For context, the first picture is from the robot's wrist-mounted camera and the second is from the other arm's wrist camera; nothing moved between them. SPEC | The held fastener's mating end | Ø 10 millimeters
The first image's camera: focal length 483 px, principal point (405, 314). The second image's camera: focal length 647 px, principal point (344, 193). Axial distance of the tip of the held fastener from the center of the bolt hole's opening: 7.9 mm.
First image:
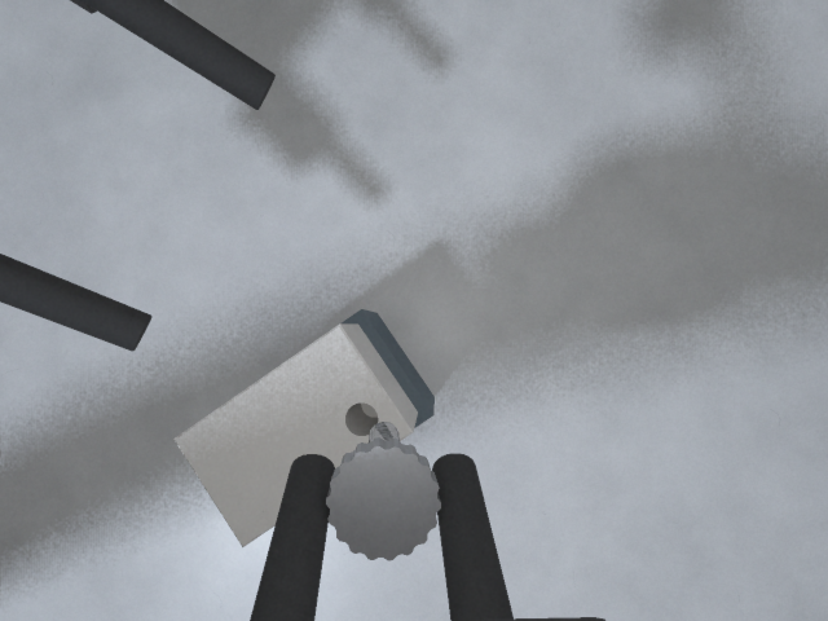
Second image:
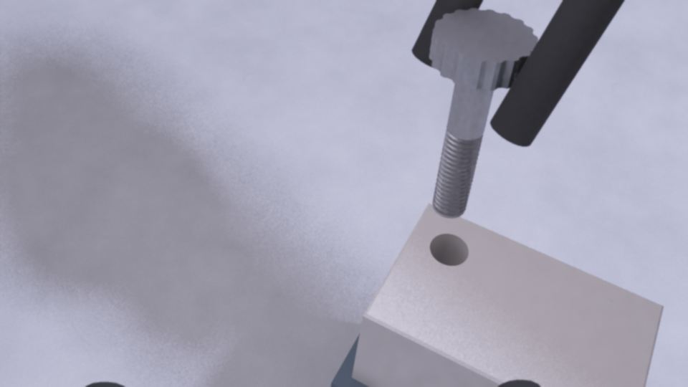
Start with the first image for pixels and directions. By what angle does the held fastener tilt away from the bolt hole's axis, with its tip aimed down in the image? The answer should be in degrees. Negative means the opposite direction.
-1.3
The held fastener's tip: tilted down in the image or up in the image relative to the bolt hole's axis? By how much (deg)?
1.3 deg up
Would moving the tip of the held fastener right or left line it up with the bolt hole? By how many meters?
0.0087 m left
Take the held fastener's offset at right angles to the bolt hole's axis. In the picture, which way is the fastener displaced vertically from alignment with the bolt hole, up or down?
Down
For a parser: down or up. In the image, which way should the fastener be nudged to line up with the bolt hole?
up
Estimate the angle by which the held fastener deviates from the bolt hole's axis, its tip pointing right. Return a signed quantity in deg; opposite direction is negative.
-6.3
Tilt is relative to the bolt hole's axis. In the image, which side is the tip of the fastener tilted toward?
Left
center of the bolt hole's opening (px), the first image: (361, 419)
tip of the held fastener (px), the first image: (384, 436)
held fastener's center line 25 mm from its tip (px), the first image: (384, 458)
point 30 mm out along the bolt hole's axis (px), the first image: (344, 439)
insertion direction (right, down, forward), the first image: [0.07, 0.03, 1.00]
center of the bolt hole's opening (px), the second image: (449, 249)
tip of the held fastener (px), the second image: (448, 207)
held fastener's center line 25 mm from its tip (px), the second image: (462, 140)
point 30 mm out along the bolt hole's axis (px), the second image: (471, 182)
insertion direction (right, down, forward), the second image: [-0.07, 0.64, 0.77]
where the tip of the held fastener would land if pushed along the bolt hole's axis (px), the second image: (443, 223)
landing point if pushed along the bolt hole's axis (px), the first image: (386, 431)
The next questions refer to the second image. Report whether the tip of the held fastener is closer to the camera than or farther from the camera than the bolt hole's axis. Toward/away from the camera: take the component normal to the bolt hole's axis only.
farther
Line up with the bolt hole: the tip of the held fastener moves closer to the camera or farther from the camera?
closer
